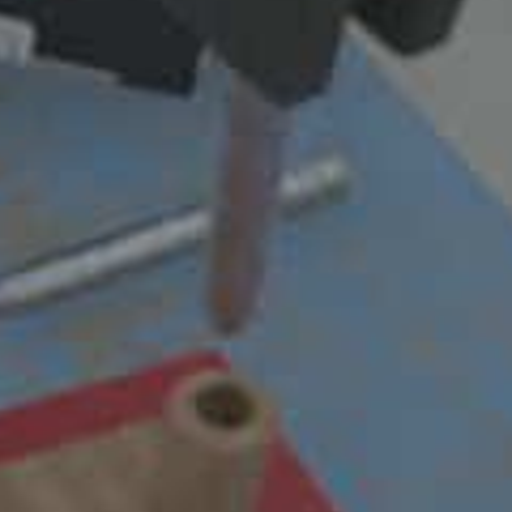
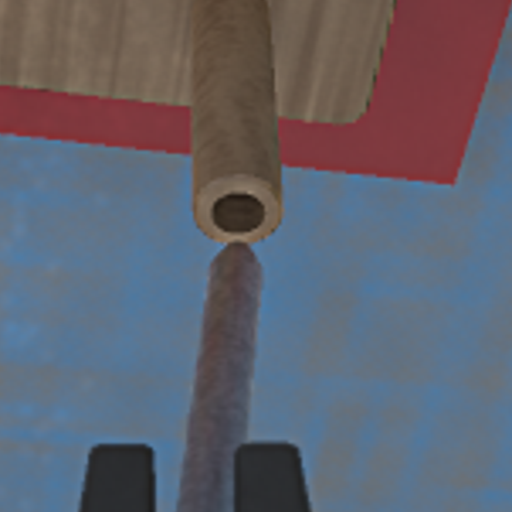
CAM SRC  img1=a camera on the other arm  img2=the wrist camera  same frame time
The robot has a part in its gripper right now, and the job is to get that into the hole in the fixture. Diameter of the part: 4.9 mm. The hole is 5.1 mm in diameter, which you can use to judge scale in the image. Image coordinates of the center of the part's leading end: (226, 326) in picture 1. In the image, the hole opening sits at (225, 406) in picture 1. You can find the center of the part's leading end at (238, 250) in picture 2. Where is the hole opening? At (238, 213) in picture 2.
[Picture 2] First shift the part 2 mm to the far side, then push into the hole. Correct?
Not yet. Tilt the part's back end 6° right, pivoting on its leading end. Then make that move, and push it straight in.
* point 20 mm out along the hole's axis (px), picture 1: (277, 218)
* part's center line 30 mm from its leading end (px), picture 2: (208, 507)
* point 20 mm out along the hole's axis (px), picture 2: (244, 365)
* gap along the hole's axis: 7 mm
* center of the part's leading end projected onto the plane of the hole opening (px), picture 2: (236, 198)
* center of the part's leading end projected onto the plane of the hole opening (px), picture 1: (208, 392)
